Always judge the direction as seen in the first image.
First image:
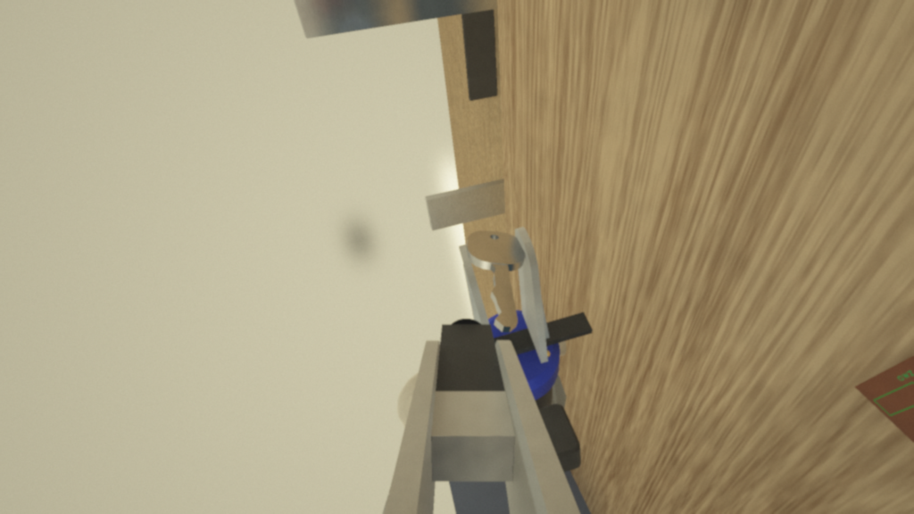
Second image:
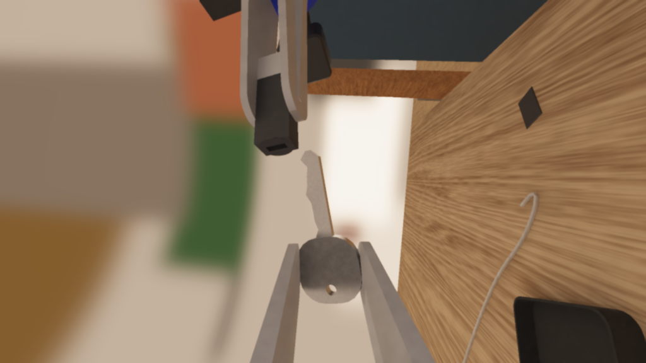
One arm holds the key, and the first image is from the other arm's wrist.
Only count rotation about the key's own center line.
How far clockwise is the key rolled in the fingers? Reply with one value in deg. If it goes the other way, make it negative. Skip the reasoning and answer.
+21

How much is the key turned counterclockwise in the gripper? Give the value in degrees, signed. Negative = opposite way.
-21
